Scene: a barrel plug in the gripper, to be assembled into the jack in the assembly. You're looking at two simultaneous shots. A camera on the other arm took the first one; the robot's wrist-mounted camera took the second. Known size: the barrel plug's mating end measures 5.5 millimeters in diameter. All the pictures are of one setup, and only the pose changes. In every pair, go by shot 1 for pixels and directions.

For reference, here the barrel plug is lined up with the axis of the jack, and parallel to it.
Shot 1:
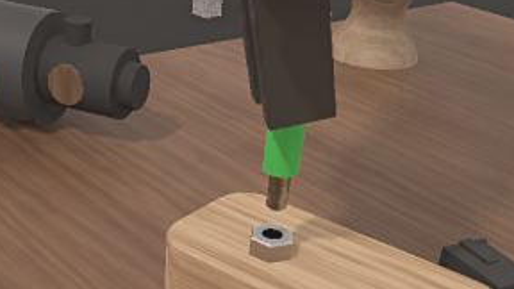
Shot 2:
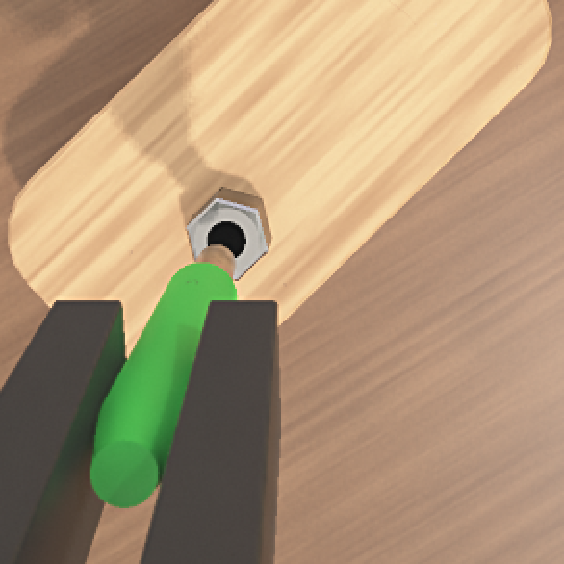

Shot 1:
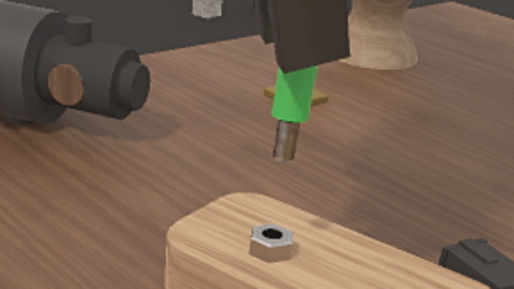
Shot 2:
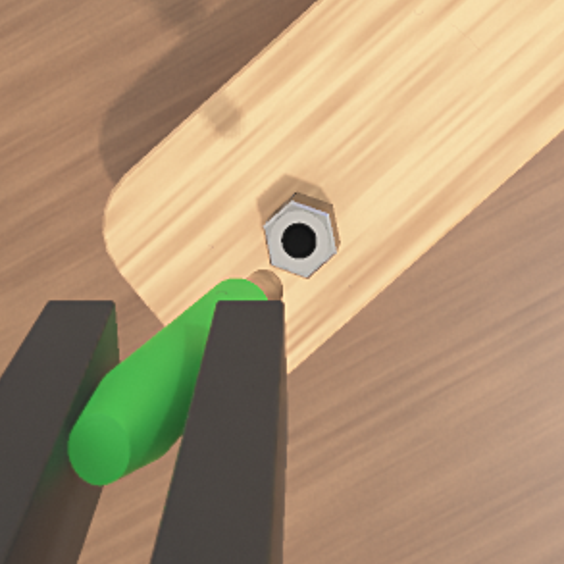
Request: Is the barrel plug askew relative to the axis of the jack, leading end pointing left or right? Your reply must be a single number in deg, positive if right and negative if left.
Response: -2
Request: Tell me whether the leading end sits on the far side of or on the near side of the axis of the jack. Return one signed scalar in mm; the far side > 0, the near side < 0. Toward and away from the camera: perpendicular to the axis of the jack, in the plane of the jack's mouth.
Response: 1.4
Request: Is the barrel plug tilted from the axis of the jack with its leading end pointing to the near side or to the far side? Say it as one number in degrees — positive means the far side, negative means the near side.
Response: -9
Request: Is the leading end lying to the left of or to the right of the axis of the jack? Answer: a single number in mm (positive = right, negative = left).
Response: 0.2
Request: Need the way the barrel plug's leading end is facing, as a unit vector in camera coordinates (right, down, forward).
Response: [-0.12, 0.90, 0.41]

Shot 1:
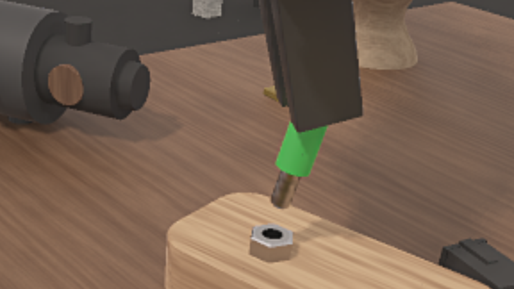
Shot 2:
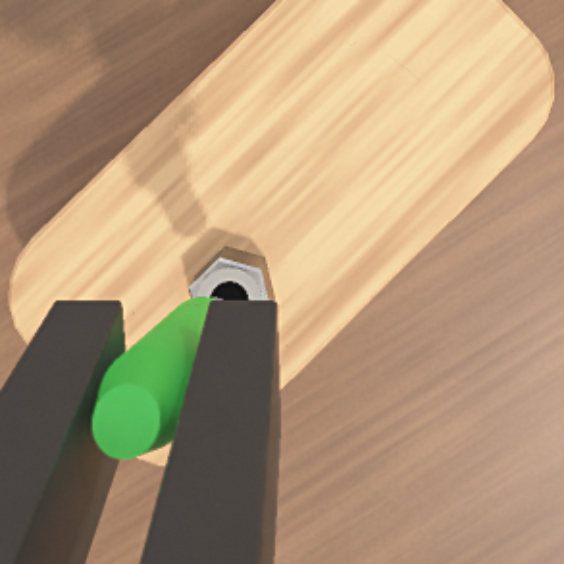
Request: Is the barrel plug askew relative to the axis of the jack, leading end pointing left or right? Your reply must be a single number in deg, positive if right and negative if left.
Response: -11
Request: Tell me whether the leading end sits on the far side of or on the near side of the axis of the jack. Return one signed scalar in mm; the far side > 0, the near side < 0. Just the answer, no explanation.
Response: 0.8
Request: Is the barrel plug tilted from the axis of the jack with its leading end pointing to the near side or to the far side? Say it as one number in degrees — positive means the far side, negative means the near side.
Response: -3
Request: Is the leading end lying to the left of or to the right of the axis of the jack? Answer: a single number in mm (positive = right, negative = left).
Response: 0.7
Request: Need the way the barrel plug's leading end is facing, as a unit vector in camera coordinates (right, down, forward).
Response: [-0.28, 0.82, 0.50]

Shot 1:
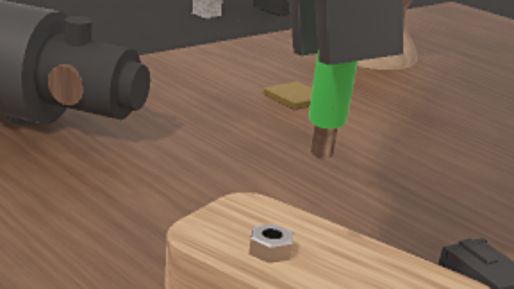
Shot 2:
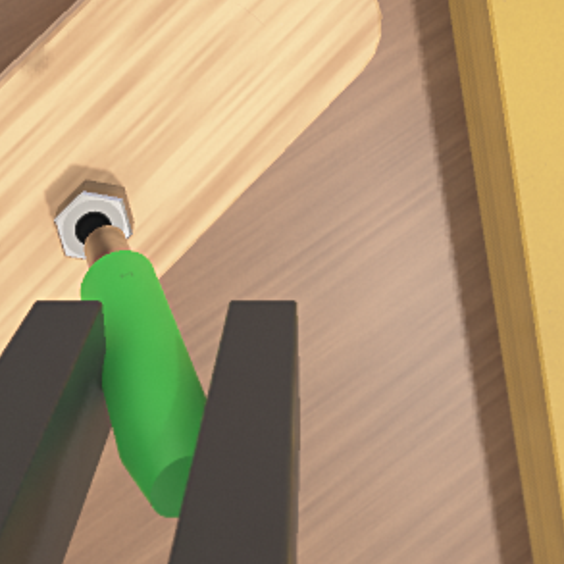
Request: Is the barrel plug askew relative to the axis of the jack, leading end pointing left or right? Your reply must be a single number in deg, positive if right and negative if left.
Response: 0
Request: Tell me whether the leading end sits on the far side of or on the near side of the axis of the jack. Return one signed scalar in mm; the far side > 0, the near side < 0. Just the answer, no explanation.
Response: -0.9
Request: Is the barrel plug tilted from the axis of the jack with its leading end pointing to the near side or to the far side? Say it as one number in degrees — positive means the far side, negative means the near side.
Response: 13
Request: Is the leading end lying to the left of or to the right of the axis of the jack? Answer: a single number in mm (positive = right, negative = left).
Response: 9.5
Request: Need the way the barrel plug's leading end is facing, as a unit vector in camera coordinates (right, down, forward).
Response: [-0.04, 0.69, 0.72]

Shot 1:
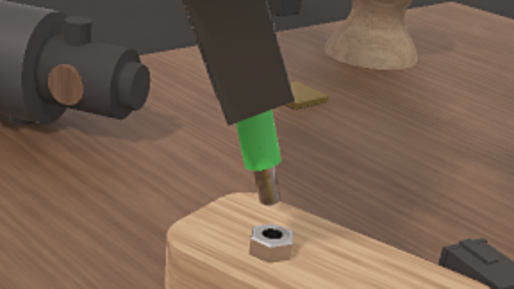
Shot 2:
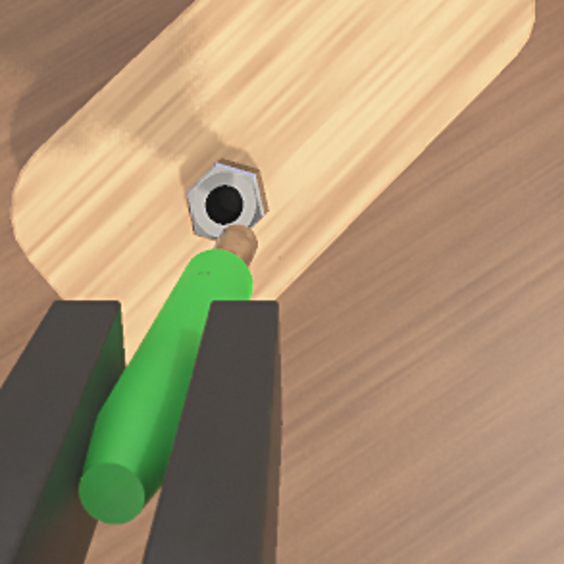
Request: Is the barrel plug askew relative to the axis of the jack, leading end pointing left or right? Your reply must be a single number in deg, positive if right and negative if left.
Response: 17
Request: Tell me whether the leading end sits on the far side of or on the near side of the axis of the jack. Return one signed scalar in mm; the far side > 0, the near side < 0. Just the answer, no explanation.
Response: -4.7
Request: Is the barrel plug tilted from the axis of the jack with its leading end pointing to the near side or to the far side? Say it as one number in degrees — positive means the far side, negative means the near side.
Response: -1
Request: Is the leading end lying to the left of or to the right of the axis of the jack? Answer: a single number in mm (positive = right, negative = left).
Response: -1.5
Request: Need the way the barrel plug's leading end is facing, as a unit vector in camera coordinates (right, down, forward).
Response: [0.21, 0.85, 0.48]

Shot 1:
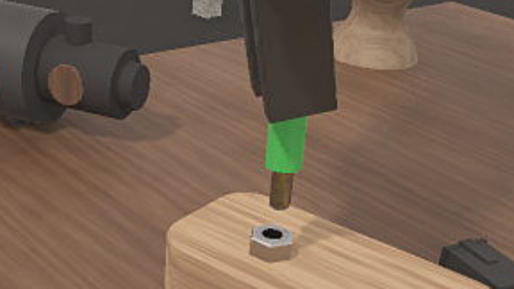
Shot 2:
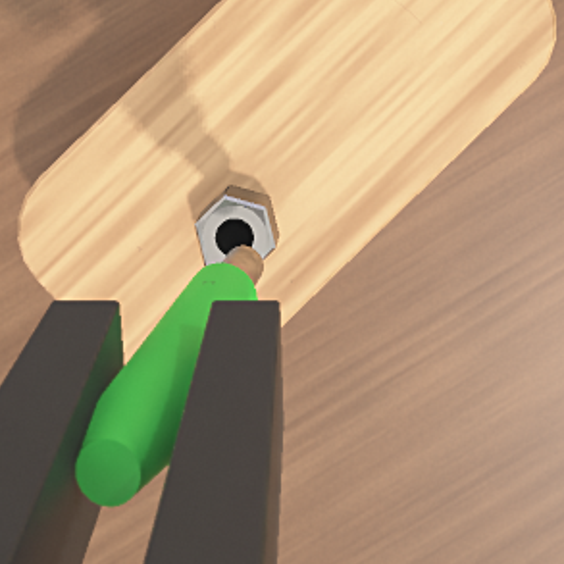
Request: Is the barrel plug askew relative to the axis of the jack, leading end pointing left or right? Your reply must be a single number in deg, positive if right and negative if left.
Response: 2
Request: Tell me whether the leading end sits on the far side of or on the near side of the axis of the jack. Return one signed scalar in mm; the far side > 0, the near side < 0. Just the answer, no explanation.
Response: -2.9
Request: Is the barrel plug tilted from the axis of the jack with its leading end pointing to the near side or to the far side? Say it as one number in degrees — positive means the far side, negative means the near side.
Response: -7
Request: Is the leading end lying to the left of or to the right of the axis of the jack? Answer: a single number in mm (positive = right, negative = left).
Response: 0.9
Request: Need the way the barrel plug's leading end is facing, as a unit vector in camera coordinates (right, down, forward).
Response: [-0.06, 0.90, 0.44]
